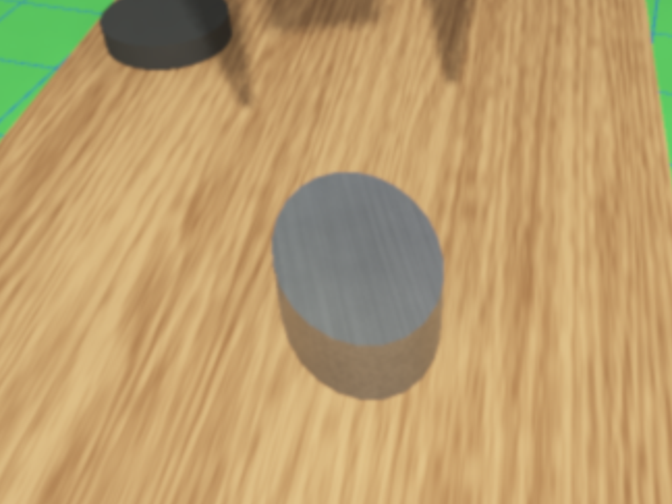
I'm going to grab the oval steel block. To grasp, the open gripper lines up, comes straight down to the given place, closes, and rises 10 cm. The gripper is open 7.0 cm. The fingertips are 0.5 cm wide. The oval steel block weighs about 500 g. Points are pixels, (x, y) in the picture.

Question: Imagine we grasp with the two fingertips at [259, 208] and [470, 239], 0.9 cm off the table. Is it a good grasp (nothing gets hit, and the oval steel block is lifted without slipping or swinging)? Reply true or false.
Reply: false
